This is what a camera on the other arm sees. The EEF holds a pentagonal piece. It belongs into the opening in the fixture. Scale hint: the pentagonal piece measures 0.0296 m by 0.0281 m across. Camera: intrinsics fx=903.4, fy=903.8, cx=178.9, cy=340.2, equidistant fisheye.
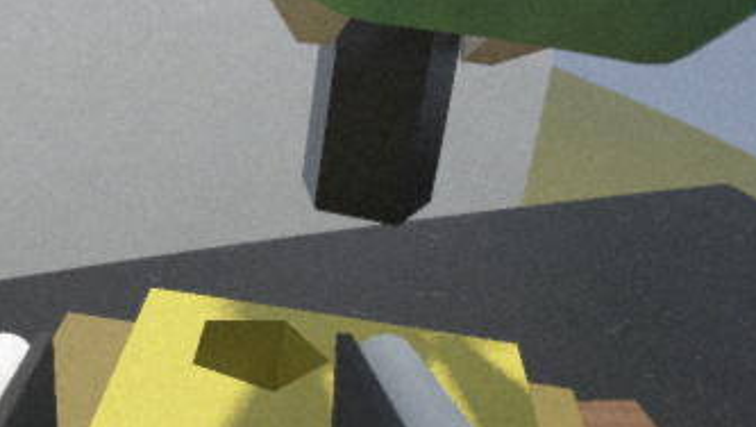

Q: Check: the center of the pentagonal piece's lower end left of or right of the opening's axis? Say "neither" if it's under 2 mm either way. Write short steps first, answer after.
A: Tip at (363, 199), opening at (257, 350)
Gap along the axis ≈ 30.3 mm
Pushed straight in, it lands at (342, 319)
Its miss has a component of 78.5 px right
Scale that way ≈ 4.45 px/mm
Offset = 78.5 / 4.45 = 17.6 mm
Answer: Right
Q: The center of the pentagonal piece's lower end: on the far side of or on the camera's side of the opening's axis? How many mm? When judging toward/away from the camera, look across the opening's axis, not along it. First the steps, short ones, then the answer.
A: Tip at (363, 199), opening at (257, 350)
Gap along the axis ≈ 30.3 mm
Pushed straight in, it lands at (342, 319)
Its miss has a component of 44.3 px away from the camera
Scale that way ≈ 2.22 px/mm
Offset = 44.3 / 2.22 = 20.0 mm
Answer: Far side, 20.0 mm
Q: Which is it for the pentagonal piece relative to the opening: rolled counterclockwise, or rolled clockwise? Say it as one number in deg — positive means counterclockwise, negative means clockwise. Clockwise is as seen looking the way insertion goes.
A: 11
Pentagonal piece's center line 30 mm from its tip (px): (384, 67)
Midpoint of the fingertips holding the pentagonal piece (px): (395, 16)
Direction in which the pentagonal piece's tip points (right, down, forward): [-0.07, 0.85, 0.52]
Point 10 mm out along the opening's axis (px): (262, 309)
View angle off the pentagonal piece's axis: 69 degrees
